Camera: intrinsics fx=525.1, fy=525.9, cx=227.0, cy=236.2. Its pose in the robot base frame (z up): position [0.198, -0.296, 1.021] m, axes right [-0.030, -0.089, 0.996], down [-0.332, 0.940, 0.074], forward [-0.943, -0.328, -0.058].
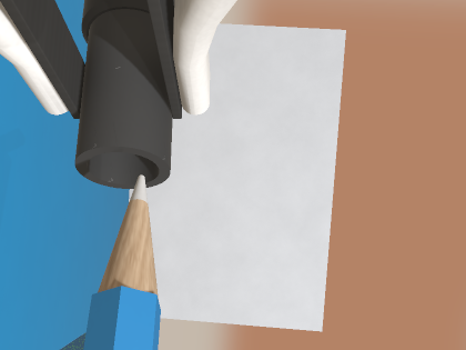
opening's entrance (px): (123, 169)
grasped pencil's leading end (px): (141, 177)
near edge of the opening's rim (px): (123, 152)
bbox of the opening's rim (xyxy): [86, 152, 159, 184]
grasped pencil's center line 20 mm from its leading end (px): (127, 298)
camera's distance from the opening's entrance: 9.9 cm
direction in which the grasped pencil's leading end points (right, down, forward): [0.00, -0.84, 0.54]
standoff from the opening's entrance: 9 mm
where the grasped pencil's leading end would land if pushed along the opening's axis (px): (144, 124)
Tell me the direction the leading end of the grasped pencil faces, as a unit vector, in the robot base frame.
[-0.23, -0.97, -0.09]
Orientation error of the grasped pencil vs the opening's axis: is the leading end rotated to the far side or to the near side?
far side
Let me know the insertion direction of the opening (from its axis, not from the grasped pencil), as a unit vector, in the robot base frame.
[0.00, -1.00, -0.09]
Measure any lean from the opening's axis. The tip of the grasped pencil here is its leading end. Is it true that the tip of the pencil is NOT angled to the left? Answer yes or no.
yes
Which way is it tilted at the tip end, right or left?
right
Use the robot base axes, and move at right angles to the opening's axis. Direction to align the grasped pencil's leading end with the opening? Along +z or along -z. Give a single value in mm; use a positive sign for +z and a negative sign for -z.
-7
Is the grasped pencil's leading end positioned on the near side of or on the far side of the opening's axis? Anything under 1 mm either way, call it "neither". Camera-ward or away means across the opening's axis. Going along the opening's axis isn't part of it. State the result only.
near side
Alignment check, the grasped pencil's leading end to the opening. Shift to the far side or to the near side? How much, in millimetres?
far side, 16 mm
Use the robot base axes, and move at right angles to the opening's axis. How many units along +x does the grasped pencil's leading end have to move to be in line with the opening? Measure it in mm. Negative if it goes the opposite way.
-15
